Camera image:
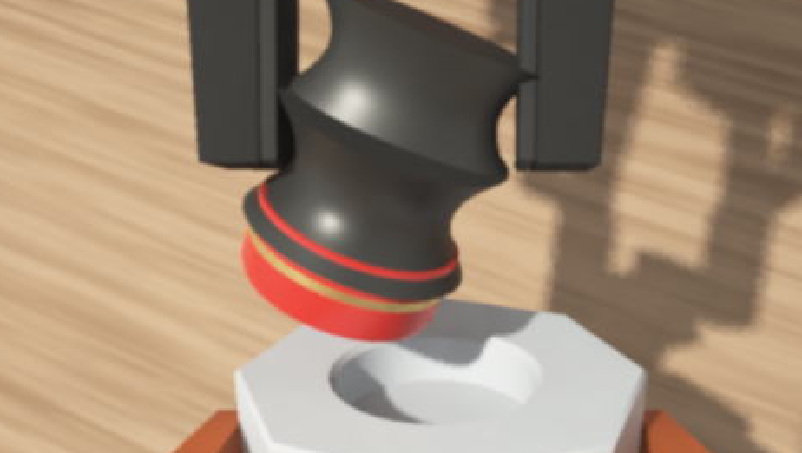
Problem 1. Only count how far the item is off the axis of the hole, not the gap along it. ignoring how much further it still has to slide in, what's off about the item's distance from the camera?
it's too far

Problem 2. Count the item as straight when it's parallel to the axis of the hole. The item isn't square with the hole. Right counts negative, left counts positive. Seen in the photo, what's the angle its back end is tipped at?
-21°

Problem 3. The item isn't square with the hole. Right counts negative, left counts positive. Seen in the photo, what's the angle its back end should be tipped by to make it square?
21°

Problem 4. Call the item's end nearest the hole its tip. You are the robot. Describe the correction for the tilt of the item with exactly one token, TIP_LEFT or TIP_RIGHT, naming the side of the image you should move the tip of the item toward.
TIP_RIGHT

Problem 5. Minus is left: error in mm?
-15.0 mm

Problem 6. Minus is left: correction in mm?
15.0 mm

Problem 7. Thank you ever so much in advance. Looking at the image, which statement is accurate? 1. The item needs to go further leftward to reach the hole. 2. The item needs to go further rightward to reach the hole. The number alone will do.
2

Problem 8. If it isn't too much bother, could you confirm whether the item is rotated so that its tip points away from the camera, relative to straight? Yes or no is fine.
Yes

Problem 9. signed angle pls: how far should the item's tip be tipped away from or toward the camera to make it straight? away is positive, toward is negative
-8°

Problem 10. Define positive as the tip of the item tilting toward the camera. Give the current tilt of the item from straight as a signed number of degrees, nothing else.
-8
